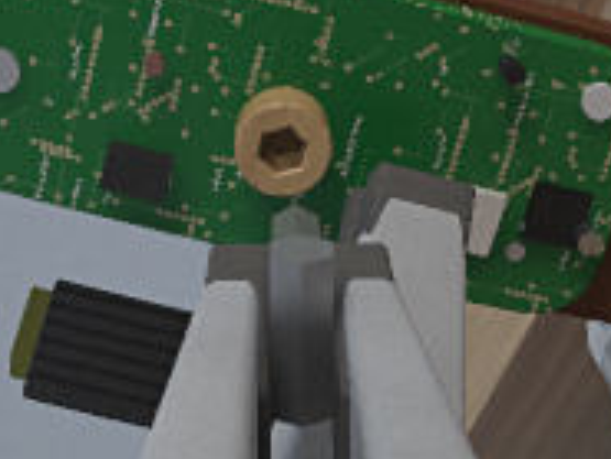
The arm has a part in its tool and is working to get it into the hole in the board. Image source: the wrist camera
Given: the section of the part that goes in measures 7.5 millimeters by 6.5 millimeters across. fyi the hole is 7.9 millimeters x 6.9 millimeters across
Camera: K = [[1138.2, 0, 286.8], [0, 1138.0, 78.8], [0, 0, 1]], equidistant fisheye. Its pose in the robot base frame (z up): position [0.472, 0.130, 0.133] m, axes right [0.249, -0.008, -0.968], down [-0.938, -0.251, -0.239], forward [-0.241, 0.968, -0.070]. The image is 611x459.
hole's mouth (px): (283, 151)
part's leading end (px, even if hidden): (295, 227)
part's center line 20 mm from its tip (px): (297, 288)
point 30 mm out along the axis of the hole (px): (284, 222)
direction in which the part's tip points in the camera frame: [-0.01, -0.25, 0.97]
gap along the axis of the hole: 21.1 mm
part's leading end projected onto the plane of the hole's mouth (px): (293, 177)
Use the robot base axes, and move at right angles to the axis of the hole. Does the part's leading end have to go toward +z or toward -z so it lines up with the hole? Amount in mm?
2.6 mm +z
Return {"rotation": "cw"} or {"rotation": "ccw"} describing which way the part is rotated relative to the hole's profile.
{"rotation": "ccw"}
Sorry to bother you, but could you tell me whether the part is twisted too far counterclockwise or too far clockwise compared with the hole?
Counterclockwise
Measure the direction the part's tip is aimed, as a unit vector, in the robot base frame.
[0.00, 1.00, 0.00]
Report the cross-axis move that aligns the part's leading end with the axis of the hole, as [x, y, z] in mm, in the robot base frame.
[3.8, 0.0, 2.6]
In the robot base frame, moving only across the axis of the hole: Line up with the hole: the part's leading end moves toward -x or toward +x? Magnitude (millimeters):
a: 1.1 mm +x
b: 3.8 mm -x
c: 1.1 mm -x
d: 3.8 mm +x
d
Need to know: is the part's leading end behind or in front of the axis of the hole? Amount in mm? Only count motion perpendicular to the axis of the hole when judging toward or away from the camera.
4.4 mm behind
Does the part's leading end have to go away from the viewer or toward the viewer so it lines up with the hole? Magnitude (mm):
4.4 mm toward
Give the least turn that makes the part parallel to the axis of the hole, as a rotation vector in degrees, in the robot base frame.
[0, 0, 0]
